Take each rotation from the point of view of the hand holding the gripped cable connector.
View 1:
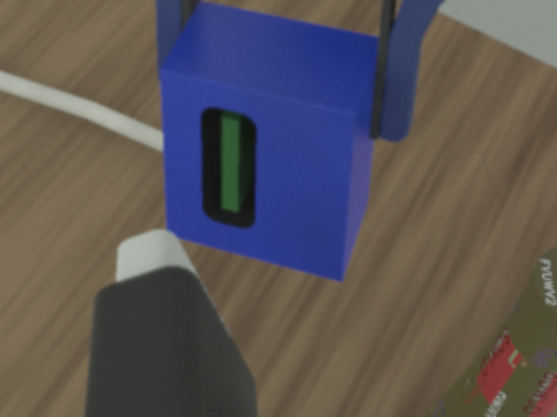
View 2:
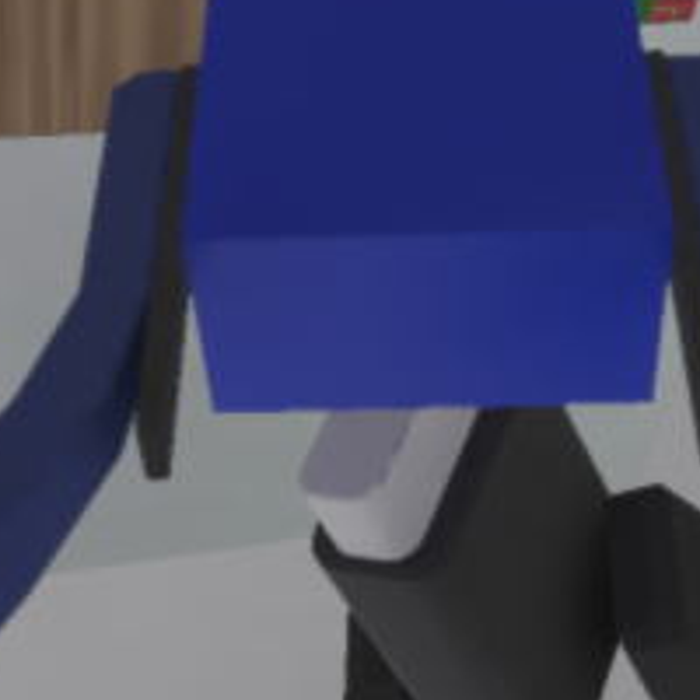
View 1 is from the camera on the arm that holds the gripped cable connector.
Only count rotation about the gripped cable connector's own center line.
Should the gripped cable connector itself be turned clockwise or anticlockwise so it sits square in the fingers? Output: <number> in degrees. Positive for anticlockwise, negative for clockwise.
-23.3
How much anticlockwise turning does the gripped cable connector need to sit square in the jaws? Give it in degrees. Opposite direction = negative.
-23.3
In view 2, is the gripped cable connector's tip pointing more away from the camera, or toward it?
toward
